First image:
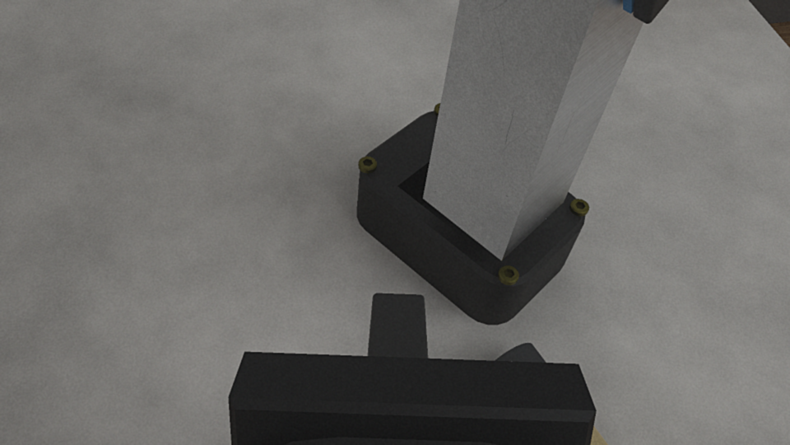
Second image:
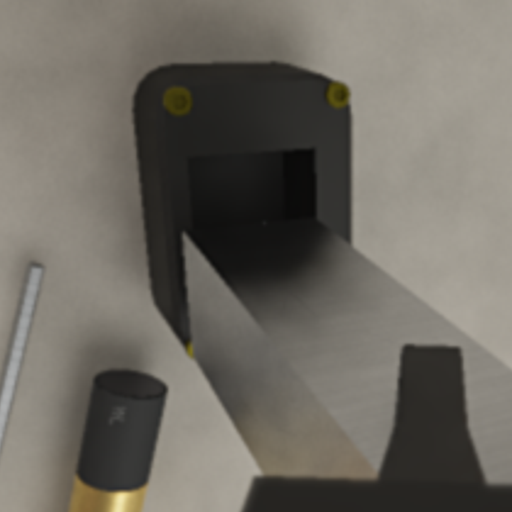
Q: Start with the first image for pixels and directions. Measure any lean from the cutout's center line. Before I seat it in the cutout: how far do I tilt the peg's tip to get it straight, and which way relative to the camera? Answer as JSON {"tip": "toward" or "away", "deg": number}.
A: {"tip": "toward", "deg": 2}

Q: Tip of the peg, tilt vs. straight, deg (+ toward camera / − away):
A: -2°

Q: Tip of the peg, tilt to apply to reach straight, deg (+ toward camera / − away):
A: 2°

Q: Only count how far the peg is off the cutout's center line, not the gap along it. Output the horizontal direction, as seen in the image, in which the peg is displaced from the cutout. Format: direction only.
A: right

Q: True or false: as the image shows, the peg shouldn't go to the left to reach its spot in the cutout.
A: False

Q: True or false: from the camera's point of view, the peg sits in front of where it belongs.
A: True

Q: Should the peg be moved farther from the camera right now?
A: Yes

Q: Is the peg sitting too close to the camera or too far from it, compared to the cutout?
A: Too close
